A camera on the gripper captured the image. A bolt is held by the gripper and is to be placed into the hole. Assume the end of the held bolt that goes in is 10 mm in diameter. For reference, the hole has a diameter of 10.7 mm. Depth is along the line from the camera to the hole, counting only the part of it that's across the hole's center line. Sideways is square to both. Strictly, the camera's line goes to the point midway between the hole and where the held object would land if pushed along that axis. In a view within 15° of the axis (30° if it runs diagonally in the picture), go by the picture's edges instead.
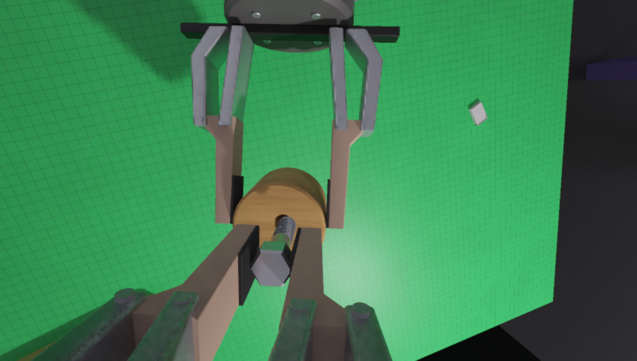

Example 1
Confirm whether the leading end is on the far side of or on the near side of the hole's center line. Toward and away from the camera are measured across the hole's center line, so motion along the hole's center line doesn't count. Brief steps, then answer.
Leading end at (287, 224), hole at (283, 223)
Gap along the axis ≈ 9.8 mm
Pushed straight in, it lands at (289, 218)
Its miss has a component of 6.7 px to the near side
Scale that way ≈ 1.65 px/mm
Offset = 6.7 / 1.65 = 4.1 mm
Answer: Near side
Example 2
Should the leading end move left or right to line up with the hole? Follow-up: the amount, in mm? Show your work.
Leading end at (287, 224), hole at (283, 223)
Gap along the axis ≈ 9.8 mm
Pushed straight in, it lands at (289, 218)
Its miss has a component of 4.2 px right
Scale that way ≈ 1.76 px/mm
Offset = 4.2 / 1.76 = 2.4 mm
Answer: Left, 2.4 mm
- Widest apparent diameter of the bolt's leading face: 18 px
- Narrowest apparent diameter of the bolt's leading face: 17 px
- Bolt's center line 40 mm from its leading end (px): (274, 260)
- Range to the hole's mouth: 18.2 cm
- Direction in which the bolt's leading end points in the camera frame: [0.05, -0.22, 0.97]
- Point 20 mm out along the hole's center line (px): (277, 237)
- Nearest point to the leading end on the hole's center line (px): (280, 229)
